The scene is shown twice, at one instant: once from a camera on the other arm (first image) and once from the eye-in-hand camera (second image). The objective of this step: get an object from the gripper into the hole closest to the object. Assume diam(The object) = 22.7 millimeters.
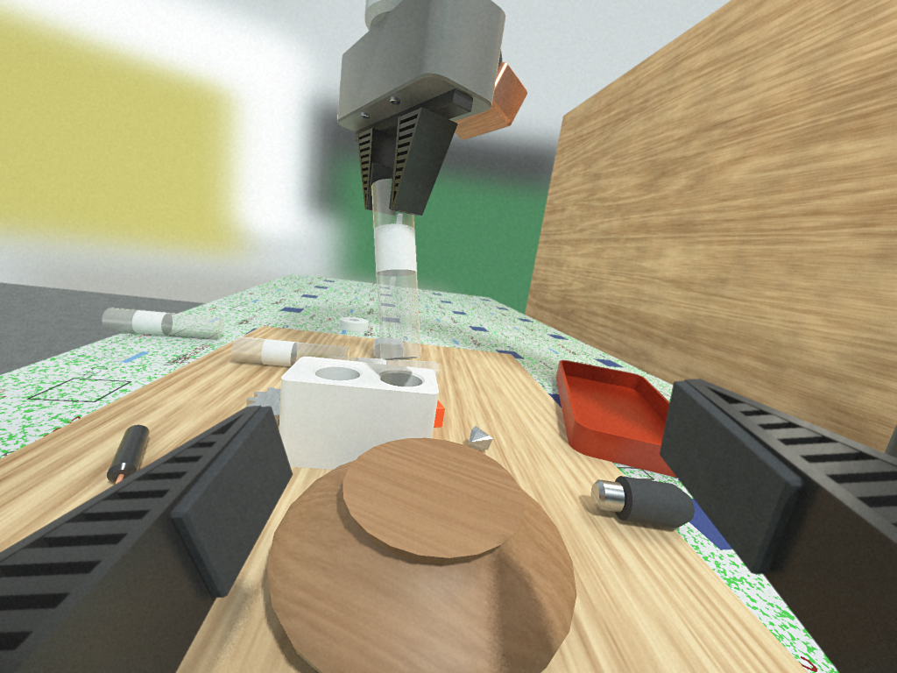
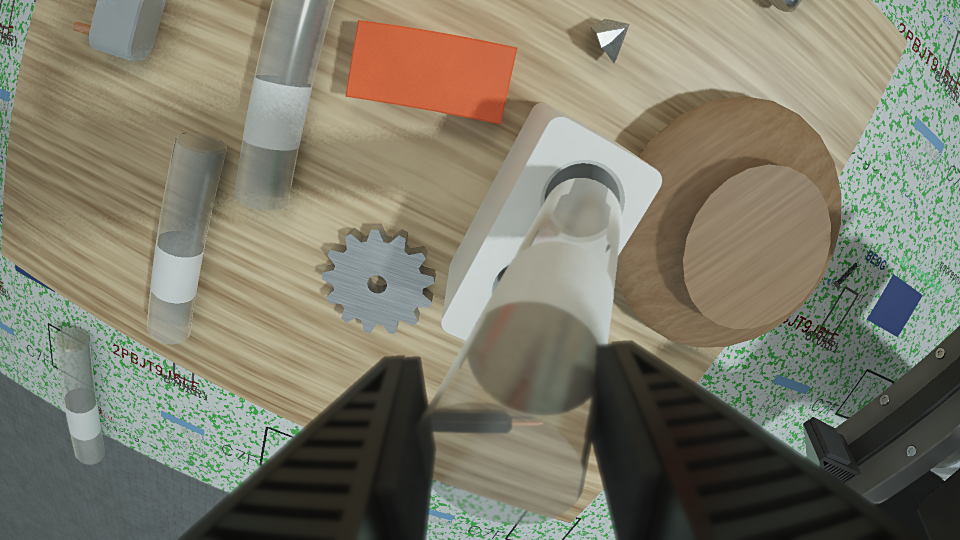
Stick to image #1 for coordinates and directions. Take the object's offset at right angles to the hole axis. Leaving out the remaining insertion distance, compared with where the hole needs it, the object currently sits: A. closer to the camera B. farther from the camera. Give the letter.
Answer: B
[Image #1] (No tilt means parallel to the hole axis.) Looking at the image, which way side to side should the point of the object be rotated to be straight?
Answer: Left
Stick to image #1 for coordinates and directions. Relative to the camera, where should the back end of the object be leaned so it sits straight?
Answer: Toward the camera
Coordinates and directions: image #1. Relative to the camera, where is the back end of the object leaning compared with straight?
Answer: Away from the camera
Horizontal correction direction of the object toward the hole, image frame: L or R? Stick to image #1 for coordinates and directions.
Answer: R
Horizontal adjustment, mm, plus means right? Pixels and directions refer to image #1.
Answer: 1.7 mm
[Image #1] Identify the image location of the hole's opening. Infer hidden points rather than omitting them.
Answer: (401, 378)
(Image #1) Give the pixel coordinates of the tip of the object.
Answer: (401, 358)
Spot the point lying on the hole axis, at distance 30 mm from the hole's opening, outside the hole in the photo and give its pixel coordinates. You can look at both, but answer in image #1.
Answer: (408, 326)
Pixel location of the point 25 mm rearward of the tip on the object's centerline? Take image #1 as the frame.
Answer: (398, 314)
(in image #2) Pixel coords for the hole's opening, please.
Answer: (583, 202)
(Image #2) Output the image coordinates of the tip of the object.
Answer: (582, 215)
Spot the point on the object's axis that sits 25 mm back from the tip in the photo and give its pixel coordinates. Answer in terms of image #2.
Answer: (571, 248)
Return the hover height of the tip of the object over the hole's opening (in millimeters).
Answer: 11.1 mm
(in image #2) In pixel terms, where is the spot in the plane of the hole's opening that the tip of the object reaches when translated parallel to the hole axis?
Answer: (575, 204)
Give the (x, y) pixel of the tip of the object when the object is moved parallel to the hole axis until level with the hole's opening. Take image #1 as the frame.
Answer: (399, 376)
